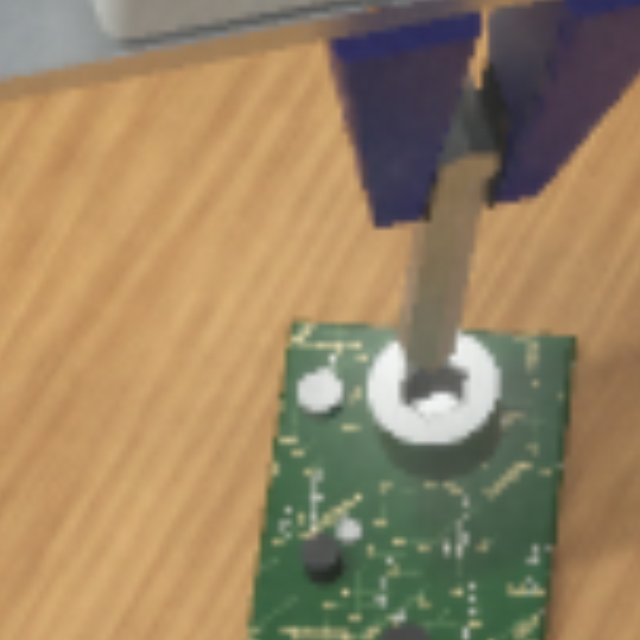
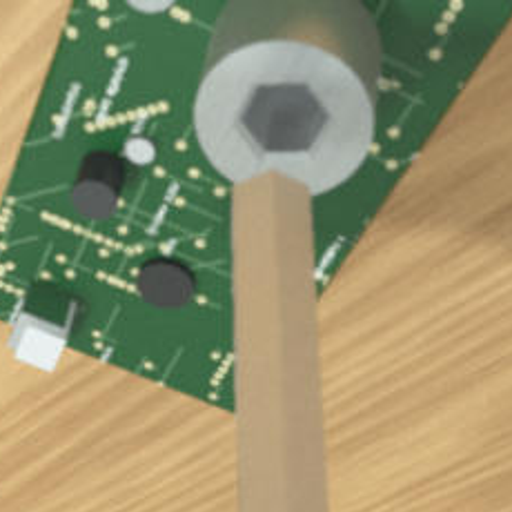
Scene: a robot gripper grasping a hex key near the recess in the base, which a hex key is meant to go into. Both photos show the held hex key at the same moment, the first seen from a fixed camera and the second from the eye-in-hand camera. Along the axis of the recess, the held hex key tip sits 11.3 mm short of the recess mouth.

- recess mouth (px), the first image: (433, 386)
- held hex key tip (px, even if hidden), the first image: (425, 346)
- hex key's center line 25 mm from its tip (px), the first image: (440, 258)
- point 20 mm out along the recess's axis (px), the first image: (419, 314)
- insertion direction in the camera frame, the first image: [0.08, 0.45, 0.89]
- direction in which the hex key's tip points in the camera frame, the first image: [-0.09, 0.43, 0.90]
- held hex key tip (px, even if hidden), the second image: (269, 198)
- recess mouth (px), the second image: (283, 123)
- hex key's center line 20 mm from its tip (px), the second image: (276, 363)
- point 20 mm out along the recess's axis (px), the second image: (258, 261)
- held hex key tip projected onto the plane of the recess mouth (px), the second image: (283, 123)
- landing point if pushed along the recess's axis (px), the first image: (433, 386)
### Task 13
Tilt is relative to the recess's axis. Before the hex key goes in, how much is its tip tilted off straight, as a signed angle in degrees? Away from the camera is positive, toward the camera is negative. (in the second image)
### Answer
-3°
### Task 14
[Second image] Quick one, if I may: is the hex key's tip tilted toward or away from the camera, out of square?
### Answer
Toward
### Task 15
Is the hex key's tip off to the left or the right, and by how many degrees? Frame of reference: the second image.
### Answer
The left, 9°
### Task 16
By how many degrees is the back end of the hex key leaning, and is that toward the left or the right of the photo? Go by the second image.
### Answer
9°, toward the right.
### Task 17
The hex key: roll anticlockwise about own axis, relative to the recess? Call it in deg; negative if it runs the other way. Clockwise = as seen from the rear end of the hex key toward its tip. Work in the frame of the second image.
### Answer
22
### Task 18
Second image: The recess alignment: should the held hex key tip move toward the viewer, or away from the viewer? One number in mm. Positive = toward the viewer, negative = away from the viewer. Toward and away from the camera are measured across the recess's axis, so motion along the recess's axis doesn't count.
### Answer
0
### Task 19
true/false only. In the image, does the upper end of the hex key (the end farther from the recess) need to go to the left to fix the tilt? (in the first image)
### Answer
true
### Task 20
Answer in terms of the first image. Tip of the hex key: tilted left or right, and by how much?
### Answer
Left by 9°
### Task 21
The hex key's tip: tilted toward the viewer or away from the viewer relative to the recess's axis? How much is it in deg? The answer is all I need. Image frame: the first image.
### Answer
3° away
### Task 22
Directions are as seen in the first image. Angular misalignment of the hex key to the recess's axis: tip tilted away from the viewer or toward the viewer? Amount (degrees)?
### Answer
3° away
